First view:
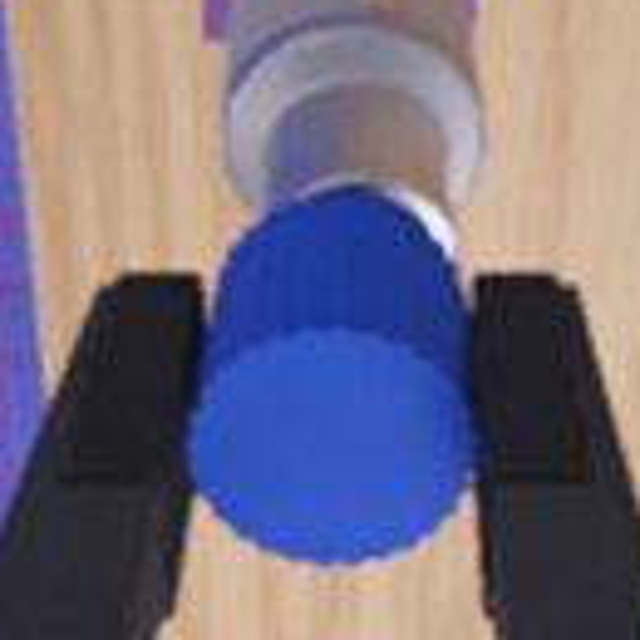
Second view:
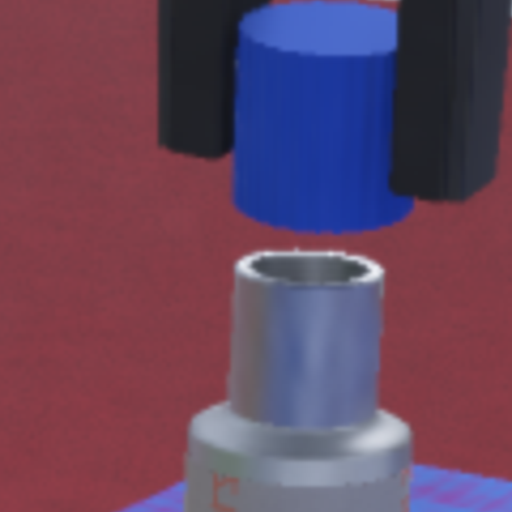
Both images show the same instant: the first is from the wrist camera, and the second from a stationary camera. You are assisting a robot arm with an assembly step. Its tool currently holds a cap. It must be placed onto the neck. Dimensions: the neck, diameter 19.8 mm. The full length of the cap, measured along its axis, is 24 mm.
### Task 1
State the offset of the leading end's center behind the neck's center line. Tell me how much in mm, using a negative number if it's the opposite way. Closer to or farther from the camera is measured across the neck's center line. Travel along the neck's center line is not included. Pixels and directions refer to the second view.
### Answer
-2.4

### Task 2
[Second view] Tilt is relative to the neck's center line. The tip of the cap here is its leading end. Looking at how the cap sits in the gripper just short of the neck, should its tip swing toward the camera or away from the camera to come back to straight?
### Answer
Its tip should swing 7° toward the camera.

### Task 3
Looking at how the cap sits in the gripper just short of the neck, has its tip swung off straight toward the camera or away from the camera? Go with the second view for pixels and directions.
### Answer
Its tip has swung 7° away from the camera.

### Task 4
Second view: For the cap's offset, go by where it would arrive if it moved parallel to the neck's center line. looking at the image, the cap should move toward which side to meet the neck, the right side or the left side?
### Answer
the left side

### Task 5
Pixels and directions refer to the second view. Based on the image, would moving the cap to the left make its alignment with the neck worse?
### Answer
No
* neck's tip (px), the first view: x=359, y=261
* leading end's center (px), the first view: x=340, y=304
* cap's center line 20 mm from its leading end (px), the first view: x=333, y=425
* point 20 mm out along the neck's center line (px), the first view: x=365, y=389
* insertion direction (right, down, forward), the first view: [-0.04, -0.57, 0.82]
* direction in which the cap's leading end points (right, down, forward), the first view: [0.00, -0.48, 0.88]
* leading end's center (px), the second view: x=322, y=202
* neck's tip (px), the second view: x=309, y=267
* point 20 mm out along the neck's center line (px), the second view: x=317, y=119
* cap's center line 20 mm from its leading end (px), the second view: x=329, y=56
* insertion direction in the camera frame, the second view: [-0.06, 0.99, 0.10]
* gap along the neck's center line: 9.4 mm
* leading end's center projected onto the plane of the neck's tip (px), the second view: x=318, y=272
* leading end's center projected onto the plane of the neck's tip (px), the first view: x=338, y=247
